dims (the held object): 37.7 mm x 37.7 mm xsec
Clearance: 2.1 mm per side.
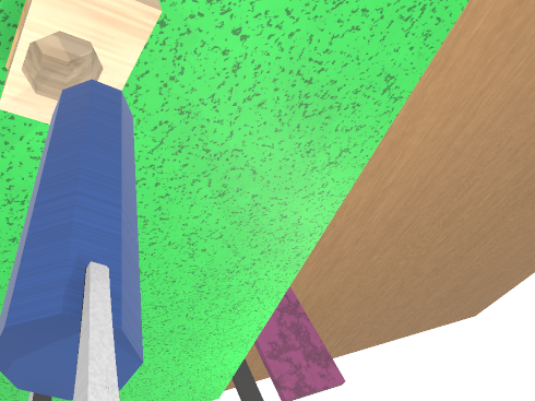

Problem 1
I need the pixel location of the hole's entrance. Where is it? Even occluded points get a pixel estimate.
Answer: (62, 69)
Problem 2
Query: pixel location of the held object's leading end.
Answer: (92, 115)
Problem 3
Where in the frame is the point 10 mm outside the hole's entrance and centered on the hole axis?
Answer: (61, 78)
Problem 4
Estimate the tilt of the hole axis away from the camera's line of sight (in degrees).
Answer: 30.2
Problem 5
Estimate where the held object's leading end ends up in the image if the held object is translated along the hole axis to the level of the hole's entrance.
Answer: (92, 80)
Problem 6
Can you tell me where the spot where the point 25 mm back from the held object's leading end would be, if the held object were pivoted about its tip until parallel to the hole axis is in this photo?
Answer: (93, 147)
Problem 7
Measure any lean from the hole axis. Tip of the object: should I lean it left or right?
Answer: Left.
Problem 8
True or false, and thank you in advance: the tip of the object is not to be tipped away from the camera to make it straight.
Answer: True
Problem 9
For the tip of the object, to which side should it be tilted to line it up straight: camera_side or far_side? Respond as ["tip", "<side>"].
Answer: ["tip", "camera_side"]
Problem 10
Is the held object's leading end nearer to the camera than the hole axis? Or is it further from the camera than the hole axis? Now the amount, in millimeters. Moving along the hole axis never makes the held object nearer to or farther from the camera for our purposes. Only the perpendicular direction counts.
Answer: 6.3 mm further
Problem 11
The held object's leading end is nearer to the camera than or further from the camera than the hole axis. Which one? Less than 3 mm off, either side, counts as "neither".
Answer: Further
